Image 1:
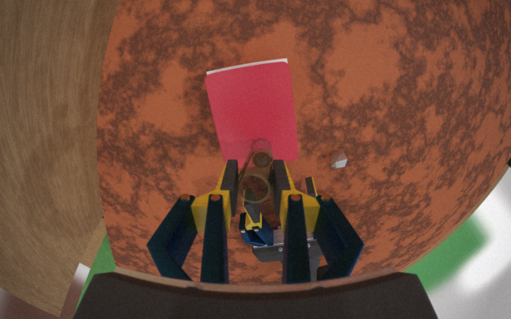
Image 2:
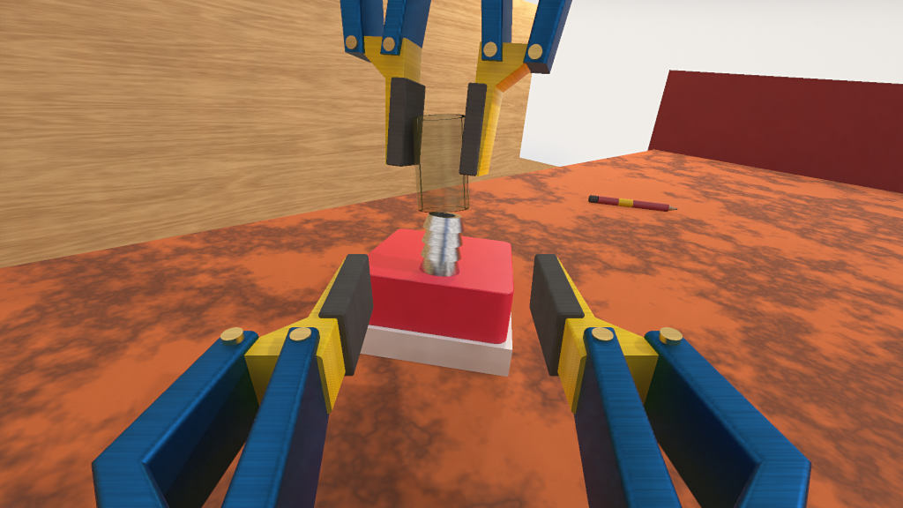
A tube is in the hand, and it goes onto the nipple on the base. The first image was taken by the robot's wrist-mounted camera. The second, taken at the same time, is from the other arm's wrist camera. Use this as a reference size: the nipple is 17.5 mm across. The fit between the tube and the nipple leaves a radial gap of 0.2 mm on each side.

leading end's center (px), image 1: (260, 161)
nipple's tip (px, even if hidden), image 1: (262, 160)
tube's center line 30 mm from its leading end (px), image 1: (254, 183)
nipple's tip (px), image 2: (445, 214)
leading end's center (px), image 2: (443, 209)
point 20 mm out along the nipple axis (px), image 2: (450, 165)
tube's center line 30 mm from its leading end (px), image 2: (440, 133)
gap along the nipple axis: 2.0 mm
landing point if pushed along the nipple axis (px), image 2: (443, 214)
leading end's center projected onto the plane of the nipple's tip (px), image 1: (260, 159)

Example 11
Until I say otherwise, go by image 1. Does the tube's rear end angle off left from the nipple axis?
yes

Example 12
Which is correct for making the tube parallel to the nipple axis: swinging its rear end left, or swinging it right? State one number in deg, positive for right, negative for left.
+9
